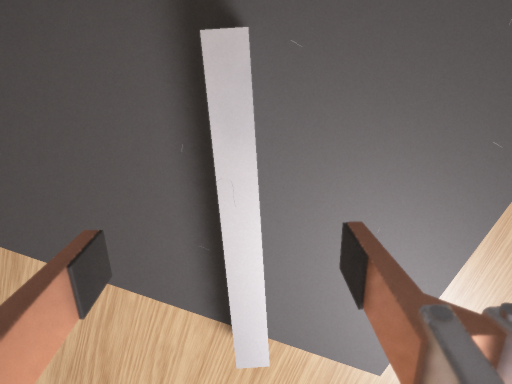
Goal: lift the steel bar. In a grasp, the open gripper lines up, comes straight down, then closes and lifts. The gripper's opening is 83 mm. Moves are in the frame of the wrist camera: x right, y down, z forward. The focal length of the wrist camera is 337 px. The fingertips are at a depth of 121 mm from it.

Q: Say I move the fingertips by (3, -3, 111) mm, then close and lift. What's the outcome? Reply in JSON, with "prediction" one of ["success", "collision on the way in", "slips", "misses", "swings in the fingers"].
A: {"prediction": "success"}

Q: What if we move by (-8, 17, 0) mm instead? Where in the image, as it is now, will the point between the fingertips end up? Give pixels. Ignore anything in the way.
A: (202, 297)

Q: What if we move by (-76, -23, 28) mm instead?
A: (58, 185)
